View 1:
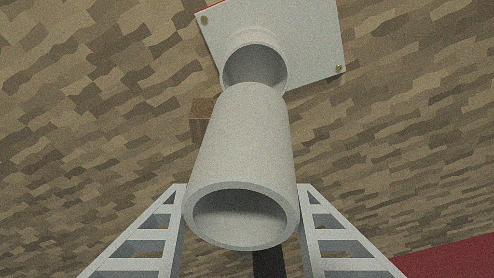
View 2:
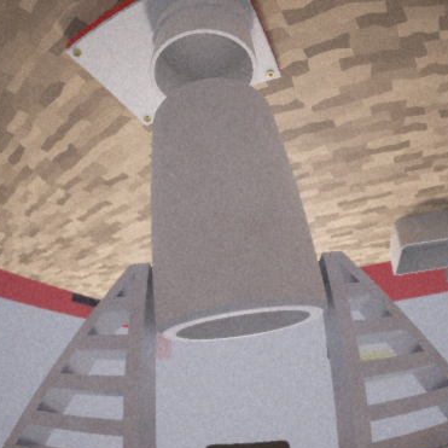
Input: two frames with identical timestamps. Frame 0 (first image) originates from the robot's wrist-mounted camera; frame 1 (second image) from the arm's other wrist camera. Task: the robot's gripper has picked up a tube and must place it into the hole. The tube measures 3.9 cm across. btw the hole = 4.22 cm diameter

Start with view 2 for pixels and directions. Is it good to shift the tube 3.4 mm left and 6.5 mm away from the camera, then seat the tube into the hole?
No. Tilt the tube's tail end 4° left and 4° away from the camera, pivoting on its leading end. Then make that move, and guide it straight in.
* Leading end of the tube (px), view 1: (250, 116)
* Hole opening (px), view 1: (254, 77)
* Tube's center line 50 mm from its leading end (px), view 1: (242, 187)
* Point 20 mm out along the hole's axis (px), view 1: (256, 89)
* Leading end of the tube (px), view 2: (213, 127)
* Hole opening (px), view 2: (203, 73)
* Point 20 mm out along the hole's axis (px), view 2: (203, 101)
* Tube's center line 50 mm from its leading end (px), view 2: (234, 269)
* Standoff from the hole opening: 41.2 mm
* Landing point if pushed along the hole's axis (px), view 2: (211, 61)
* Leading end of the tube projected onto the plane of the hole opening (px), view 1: (248, 86)
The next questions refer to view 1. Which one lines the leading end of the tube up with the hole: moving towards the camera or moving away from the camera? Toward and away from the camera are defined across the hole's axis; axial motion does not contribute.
Towards
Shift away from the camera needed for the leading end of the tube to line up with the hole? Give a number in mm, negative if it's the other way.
-5.7
